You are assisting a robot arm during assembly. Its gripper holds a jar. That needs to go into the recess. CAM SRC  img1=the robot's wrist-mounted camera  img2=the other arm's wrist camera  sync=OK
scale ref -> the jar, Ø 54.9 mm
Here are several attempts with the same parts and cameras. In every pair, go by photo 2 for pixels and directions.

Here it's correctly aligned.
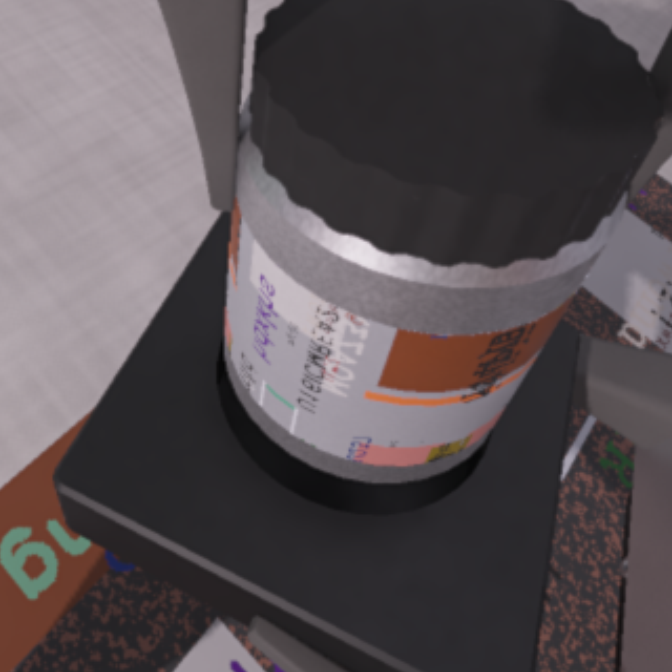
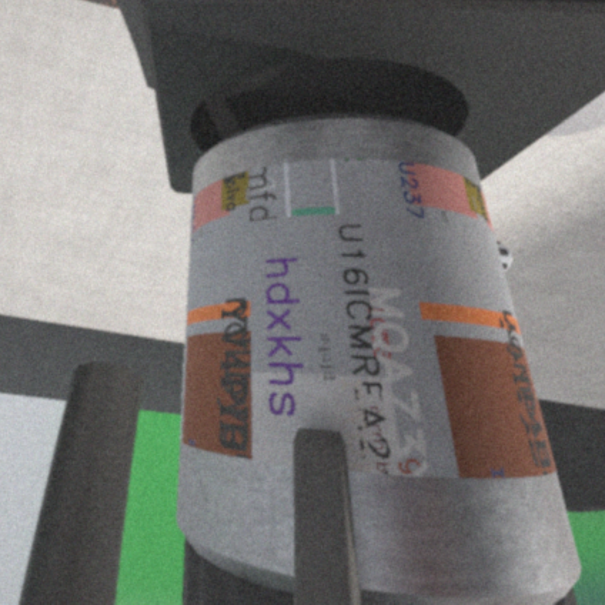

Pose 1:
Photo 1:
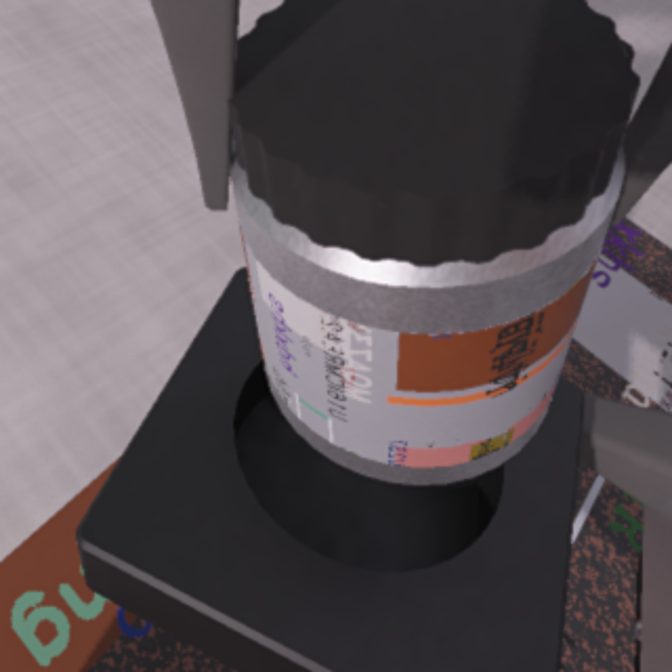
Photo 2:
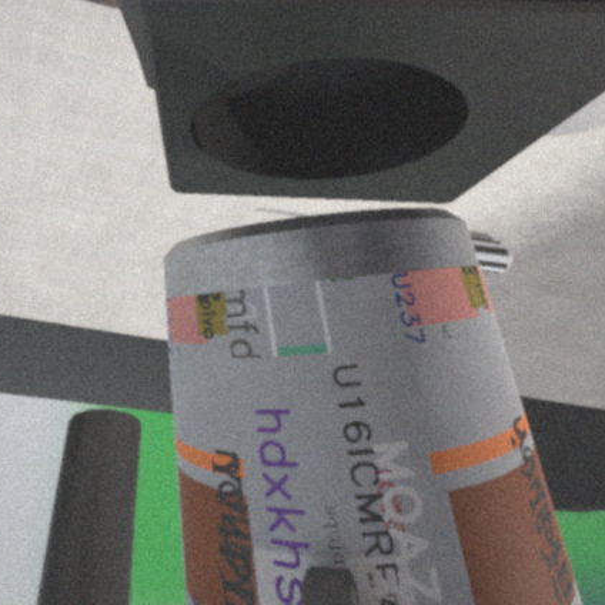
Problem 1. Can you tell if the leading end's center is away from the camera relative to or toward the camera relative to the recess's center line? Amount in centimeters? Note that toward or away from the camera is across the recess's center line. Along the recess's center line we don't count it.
toward, 0.33 cm

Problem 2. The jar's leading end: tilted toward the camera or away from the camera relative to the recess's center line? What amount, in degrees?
toward, 9.1 degrees

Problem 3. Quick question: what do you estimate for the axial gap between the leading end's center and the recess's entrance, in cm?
2.27 cm

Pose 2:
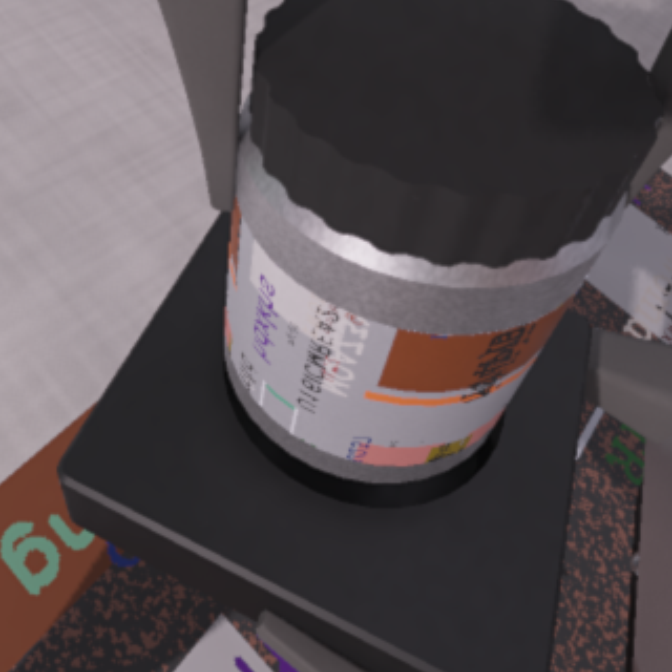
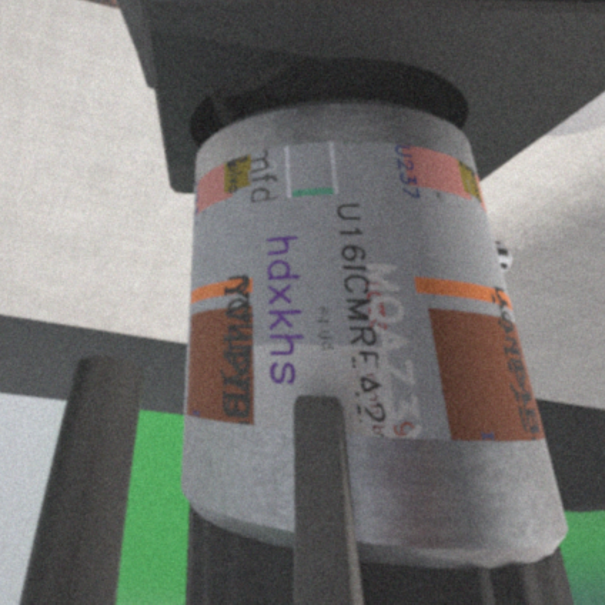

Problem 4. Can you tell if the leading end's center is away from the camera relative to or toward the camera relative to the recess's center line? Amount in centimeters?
away, 0.13 cm

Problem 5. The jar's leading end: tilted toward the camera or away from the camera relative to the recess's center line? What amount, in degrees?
toward, 0.2 degrees

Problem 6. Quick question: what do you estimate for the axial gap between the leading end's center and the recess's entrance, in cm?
0.53 cm

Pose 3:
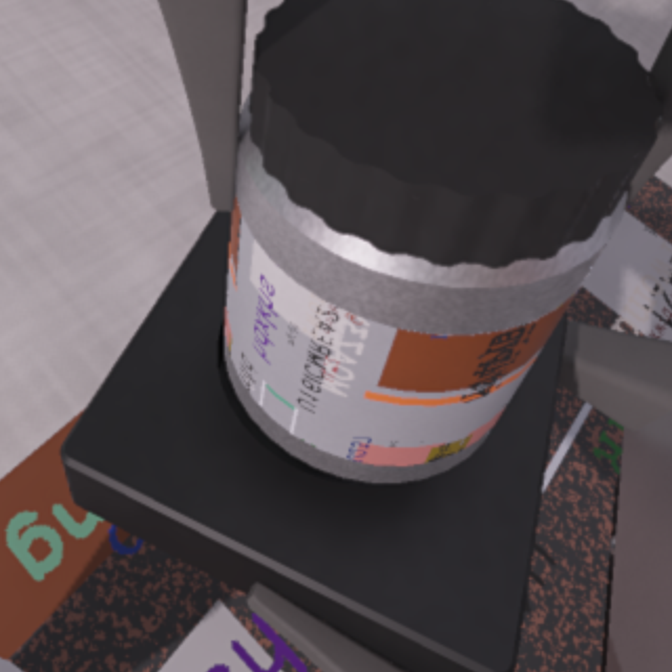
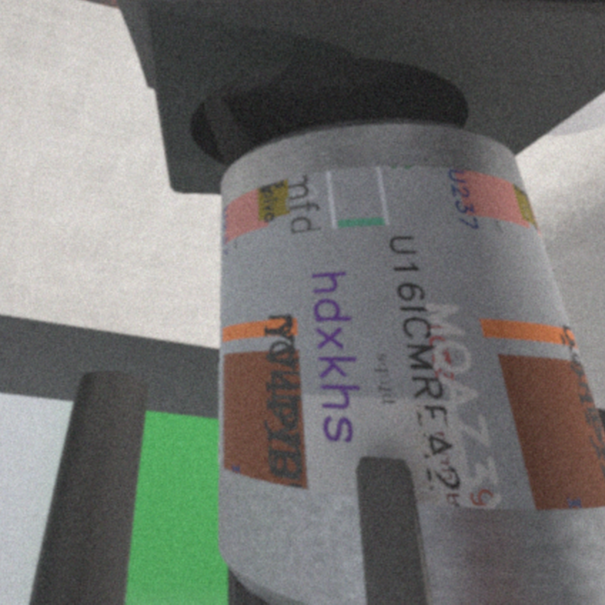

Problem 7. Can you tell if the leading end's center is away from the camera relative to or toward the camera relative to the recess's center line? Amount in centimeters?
toward, 0.09 cm

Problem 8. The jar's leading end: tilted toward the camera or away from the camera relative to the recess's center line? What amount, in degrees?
away, 0.3 degrees

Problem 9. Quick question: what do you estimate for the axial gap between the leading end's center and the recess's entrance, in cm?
1.11 cm

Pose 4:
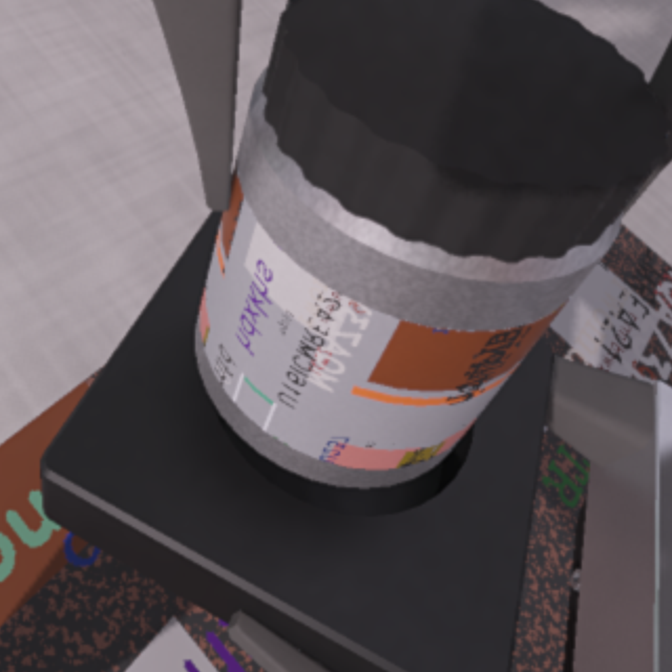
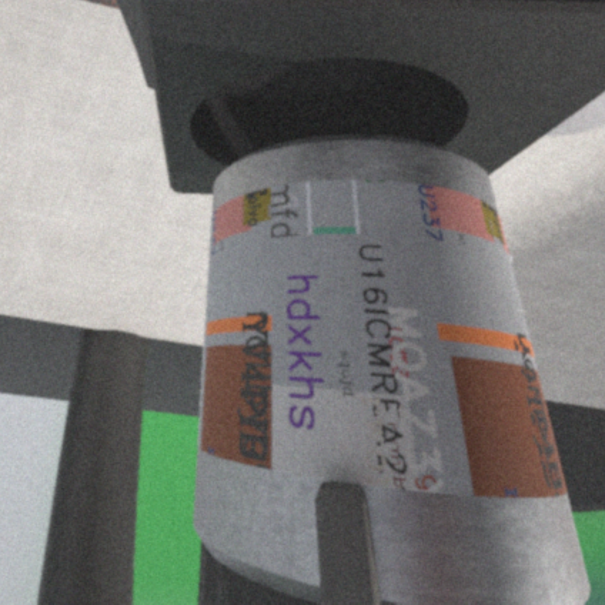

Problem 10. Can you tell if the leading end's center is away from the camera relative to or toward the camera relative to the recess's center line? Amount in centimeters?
away, 0.50 cm

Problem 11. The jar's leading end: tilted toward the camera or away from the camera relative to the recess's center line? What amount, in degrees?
away, 0.9 degrees

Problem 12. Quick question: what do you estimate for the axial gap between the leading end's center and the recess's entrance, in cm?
1.09 cm
